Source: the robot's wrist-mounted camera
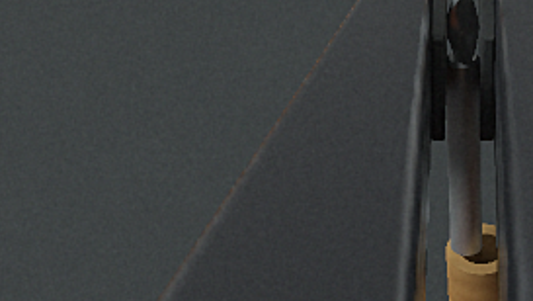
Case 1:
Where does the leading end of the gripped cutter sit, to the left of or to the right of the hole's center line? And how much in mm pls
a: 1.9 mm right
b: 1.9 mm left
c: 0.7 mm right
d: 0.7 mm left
b
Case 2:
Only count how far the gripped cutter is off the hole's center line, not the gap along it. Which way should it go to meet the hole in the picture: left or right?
Right
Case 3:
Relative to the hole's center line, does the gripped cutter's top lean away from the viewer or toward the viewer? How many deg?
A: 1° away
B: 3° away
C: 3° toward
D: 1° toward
B
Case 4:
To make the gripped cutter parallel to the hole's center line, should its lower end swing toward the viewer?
No
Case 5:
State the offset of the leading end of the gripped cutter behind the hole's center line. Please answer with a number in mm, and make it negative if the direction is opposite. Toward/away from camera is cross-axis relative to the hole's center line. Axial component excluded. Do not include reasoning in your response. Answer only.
0.0
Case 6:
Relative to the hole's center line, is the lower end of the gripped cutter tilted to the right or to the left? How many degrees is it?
1° left
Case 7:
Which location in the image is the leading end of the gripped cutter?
(466, 247)
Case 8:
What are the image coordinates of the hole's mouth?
(482, 248)
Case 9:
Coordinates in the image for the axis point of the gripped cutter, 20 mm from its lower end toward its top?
(463, 104)
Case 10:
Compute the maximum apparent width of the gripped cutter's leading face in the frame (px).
32
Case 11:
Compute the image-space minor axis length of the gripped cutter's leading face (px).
21
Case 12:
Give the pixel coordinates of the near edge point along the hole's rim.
(483, 264)
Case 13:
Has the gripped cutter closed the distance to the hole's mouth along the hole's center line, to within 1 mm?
Yes
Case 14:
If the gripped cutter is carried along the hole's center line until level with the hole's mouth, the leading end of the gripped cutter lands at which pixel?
(466, 249)
